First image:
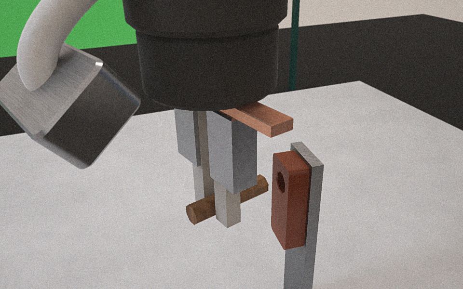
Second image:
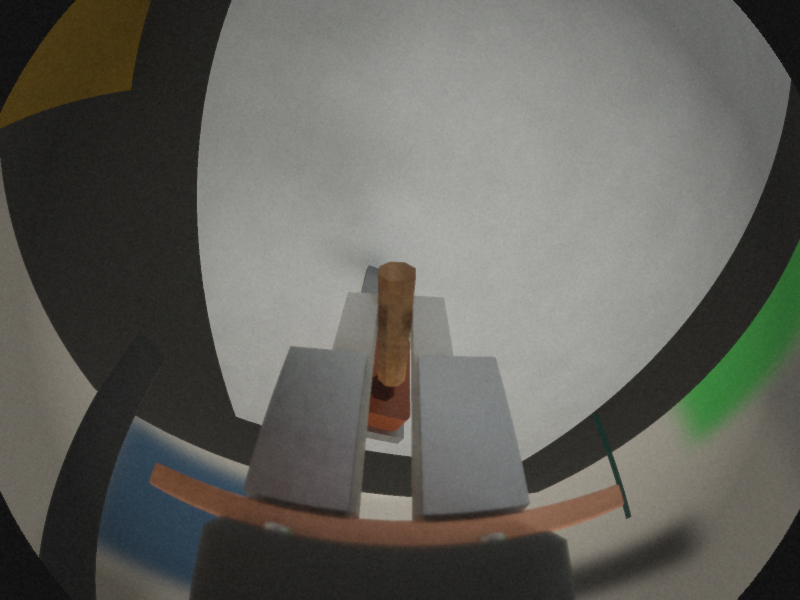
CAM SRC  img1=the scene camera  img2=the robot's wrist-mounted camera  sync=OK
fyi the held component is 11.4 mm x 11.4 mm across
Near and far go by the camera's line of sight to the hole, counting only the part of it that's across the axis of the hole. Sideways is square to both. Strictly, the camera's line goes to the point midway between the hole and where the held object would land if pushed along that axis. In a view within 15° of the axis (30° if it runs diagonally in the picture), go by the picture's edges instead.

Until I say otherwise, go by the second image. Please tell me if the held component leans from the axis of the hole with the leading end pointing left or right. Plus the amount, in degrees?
19° right

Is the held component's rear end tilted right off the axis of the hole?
No

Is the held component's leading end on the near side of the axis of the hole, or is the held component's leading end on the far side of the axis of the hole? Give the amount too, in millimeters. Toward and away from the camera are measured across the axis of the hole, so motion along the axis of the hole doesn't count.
0.8 mm to the near side

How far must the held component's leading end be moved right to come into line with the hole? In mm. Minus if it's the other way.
-0.8

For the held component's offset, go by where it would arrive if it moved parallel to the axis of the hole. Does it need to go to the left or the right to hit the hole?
left

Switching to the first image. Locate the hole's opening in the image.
(280, 182)

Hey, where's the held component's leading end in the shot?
(262, 183)

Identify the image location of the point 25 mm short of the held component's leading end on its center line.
(230, 197)

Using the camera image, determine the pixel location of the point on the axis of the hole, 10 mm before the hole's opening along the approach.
(265, 184)

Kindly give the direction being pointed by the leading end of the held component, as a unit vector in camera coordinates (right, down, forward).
[0.81, -0.29, 0.51]

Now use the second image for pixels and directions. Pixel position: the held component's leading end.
(391, 375)

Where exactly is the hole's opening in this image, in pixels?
(381, 387)

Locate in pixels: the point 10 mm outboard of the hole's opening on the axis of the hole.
(389, 375)

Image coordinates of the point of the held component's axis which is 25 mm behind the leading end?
(393, 334)

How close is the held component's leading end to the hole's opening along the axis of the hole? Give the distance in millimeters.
11.9 mm

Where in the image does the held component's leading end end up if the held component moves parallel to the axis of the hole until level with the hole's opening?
(382, 389)

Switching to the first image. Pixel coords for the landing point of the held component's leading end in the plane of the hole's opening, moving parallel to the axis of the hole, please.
(280, 180)

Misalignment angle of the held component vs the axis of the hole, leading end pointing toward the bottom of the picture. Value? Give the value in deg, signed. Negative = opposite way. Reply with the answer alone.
-12

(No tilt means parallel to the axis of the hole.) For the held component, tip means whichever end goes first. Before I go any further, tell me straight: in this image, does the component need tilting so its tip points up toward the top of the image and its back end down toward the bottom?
No
